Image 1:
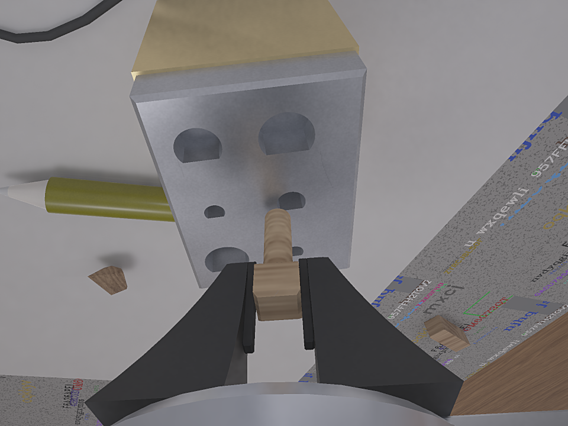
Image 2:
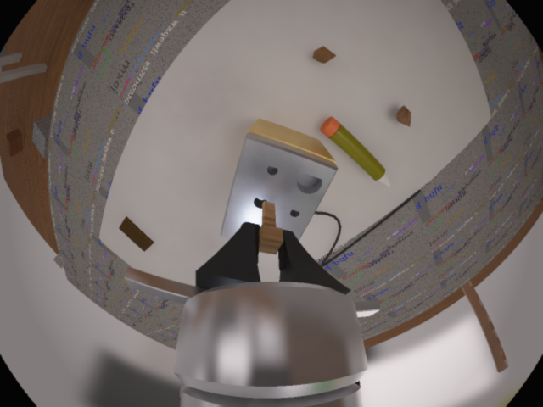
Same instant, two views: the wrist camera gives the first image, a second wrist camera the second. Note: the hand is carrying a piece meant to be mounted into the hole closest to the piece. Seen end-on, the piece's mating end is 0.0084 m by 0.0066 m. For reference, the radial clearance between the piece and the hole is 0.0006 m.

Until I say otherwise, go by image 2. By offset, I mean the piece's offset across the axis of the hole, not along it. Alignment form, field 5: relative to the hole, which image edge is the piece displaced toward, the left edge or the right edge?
Right edge

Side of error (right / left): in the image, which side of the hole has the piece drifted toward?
Right

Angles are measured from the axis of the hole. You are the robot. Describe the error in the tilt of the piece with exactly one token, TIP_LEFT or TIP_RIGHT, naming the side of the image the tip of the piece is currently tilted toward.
TIP_LEFT

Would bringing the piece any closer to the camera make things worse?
Yes

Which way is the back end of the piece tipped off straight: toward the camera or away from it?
The back end is tipped away from the camera.

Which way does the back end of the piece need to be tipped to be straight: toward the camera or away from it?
The back end needs to be tipped toward the camera.
